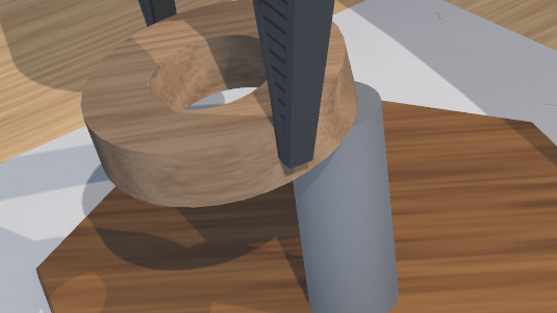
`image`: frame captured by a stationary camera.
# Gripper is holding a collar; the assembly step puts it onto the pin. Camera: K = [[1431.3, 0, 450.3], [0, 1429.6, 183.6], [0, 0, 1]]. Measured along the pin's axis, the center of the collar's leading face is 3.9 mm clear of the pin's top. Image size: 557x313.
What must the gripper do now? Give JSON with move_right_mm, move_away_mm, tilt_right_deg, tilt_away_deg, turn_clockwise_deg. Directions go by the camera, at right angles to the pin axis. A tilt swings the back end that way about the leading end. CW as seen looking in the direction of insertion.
{"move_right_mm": 21.9, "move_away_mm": 9.4, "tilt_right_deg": 7, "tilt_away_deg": 3, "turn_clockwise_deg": 0}
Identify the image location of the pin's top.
(332, 104)
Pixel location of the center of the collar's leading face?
(229, 124)
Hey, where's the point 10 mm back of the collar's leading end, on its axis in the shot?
(217, 84)
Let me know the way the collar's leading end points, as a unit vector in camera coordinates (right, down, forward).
[0.16, 0.77, 0.61]
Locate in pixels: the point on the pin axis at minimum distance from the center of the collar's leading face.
(330, 88)
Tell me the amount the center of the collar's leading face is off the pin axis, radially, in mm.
23.9
